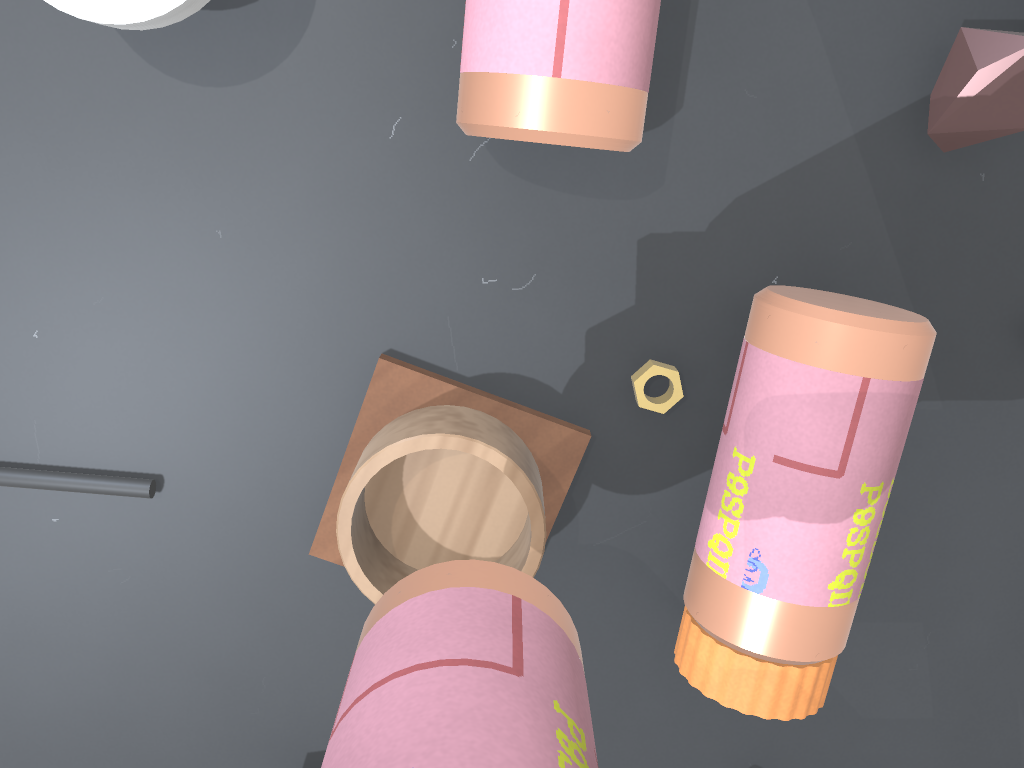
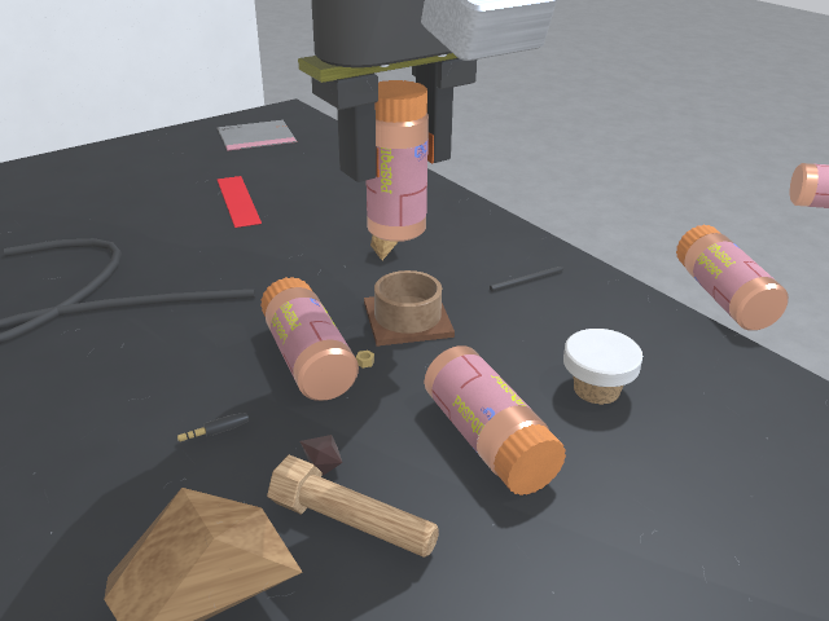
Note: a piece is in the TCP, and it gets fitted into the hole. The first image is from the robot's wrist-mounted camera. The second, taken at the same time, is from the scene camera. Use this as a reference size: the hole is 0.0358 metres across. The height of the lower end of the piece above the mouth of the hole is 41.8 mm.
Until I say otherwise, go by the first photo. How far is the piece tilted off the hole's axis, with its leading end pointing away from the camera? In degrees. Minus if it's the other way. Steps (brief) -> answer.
If it were straight, the piece would be seen about 32° from end-on
It's seen about 32° from end-on
Its back end leans 32 - 32 = 0°
=> 0
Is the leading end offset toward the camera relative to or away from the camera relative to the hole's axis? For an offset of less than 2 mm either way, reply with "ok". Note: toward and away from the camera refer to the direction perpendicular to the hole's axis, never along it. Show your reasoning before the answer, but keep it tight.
The first photo: leading end at [470, 654], hole at [441, 534]
The second photo: leading end at [396, 229], hole at [408, 287]
Let g be the gap along the axis, d the offset away from the first photo's camera, and s the offset to the right in the first photo
s ≈ 7.5 mm
In the first photo it looks 17.4 mm out along the axis: 0.42 g + 0.91 d - 0.04 s = 17.4
In the second photo it looks 33.8 mm out along the axis: 0.85 g + 0.48 d - 0.23 s = 33.8
Solving: g = 41.7 mm, d = 0.2 mm
=> ok
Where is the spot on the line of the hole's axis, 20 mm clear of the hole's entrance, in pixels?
[433, 581]
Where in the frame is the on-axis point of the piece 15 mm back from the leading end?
[465, 714]
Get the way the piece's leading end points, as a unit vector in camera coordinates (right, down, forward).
[0.00, -0.26, 0.97]
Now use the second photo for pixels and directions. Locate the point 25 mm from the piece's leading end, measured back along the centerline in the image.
[396, 189]
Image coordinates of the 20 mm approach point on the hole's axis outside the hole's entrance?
[408, 259]
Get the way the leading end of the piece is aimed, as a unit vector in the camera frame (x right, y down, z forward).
[-0.01, 0.83, 0.55]
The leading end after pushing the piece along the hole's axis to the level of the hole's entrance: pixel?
[396, 290]
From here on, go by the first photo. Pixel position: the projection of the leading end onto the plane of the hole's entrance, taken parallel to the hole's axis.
[478, 539]
